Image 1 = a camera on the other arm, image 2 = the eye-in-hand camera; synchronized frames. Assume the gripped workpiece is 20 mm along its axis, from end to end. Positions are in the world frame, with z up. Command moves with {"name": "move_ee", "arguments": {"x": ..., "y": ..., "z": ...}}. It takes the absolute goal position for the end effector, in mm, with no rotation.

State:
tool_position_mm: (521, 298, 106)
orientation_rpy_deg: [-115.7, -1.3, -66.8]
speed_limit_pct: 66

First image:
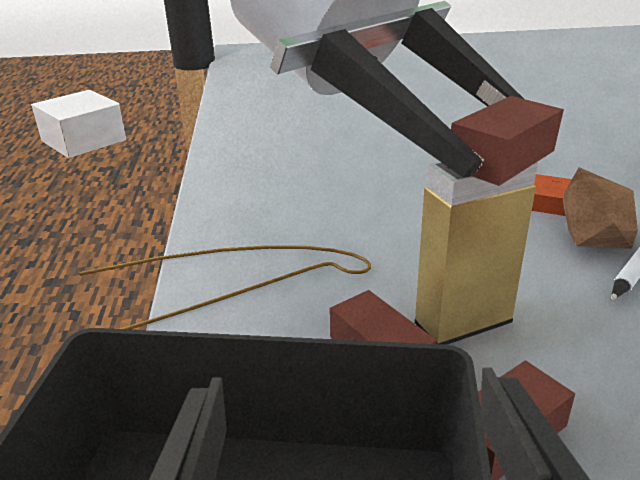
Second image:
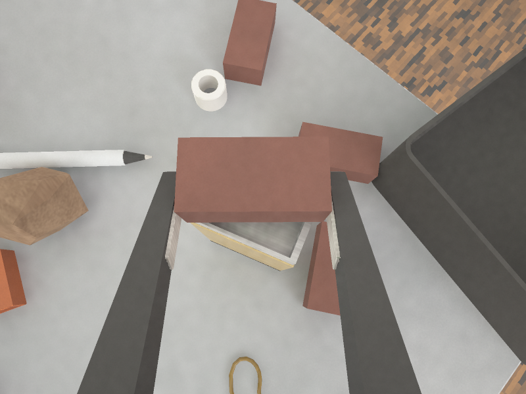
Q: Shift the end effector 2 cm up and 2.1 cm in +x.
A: {"name": "move_ee", "arguments": {"x": 542, "y": 298, "z": 126}}
